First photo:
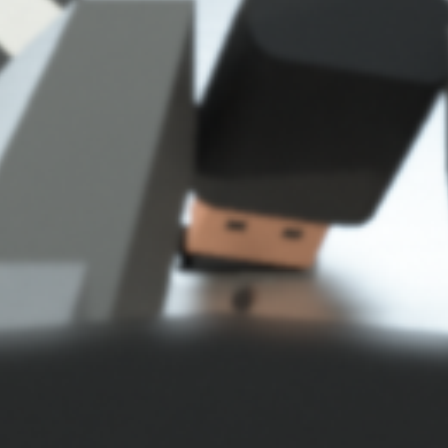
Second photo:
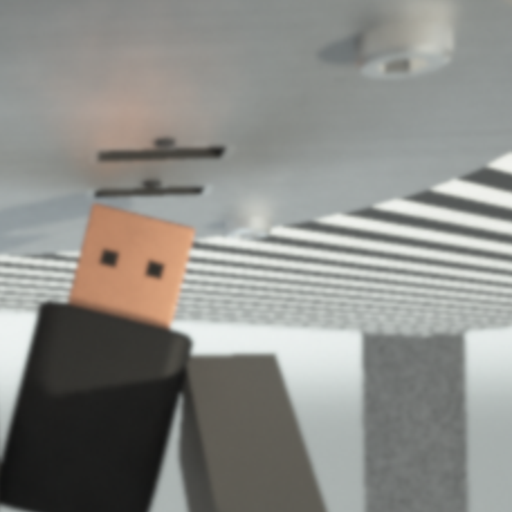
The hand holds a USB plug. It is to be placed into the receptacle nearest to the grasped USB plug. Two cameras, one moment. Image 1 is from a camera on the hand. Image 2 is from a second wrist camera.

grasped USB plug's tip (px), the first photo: [250, 237]
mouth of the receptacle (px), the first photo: [243, 247]
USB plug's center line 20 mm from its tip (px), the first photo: [305, 121]
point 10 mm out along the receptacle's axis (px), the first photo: [239, 190]
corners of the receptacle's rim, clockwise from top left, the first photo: [178, 224], [308, 220], [308, 271], [176, 275]
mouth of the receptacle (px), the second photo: [148, 191]
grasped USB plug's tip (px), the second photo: [142, 218]
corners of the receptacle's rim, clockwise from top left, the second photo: [95, 189], [205, 185], [200, 194], [94, 198]
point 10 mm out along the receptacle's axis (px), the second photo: [151, 278]
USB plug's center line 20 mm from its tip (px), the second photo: [100, 387]
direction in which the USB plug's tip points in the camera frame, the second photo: [0.24, -0.97, -0.03]
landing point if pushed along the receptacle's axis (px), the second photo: [142, 190]
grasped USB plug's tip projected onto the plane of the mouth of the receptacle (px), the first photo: [251, 254]

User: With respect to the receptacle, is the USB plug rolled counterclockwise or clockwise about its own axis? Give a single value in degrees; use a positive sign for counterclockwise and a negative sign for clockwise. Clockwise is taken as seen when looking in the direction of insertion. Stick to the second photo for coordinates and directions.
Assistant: -2

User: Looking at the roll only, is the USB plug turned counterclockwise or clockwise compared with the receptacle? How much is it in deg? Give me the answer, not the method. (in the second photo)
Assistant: 2° clockwise

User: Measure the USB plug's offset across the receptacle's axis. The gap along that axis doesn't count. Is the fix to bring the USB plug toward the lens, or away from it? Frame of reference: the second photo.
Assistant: Away from the lens, 0.8 mm.

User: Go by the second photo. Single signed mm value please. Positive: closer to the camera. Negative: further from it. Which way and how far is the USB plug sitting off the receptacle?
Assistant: 0.8

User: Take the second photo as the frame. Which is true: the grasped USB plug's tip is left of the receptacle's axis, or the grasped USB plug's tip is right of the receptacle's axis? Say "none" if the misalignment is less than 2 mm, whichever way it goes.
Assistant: none

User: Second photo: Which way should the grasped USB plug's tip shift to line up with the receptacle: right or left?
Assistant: right

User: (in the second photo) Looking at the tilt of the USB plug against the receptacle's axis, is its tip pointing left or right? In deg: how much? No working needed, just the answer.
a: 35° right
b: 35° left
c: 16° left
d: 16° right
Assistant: d

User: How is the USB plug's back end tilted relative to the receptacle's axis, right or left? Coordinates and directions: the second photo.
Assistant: left
